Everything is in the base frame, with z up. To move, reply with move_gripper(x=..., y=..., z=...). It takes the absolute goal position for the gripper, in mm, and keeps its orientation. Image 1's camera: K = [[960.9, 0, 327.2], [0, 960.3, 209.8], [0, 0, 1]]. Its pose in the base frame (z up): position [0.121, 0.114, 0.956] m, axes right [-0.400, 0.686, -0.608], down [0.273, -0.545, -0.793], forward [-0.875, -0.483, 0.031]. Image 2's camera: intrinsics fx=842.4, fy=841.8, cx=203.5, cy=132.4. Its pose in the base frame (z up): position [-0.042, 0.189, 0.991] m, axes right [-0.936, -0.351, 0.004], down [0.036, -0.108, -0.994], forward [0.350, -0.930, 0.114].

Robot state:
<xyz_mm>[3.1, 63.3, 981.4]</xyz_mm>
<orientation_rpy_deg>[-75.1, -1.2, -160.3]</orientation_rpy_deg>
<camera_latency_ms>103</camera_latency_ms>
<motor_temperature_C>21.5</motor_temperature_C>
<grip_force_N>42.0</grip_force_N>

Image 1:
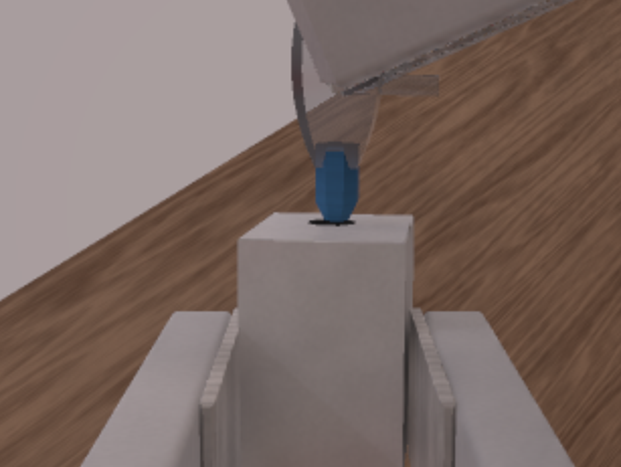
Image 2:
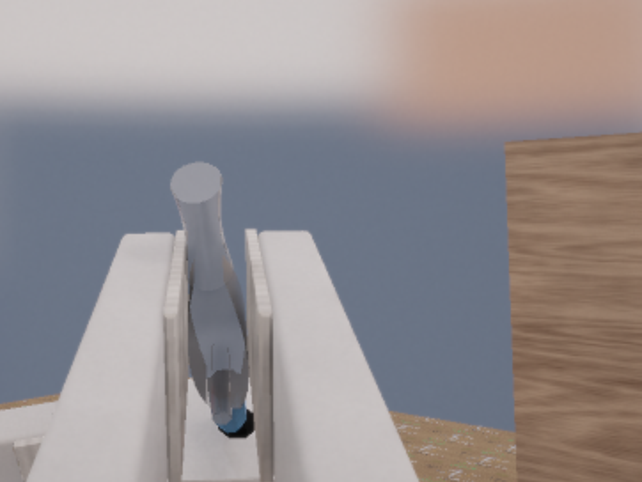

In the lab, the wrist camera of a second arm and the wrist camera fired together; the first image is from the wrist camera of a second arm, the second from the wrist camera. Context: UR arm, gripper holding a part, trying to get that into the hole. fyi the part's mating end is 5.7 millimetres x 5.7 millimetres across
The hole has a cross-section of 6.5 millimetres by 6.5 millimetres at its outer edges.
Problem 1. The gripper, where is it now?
[3.1, 63.3, 981.4]

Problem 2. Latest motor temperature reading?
21.5 C
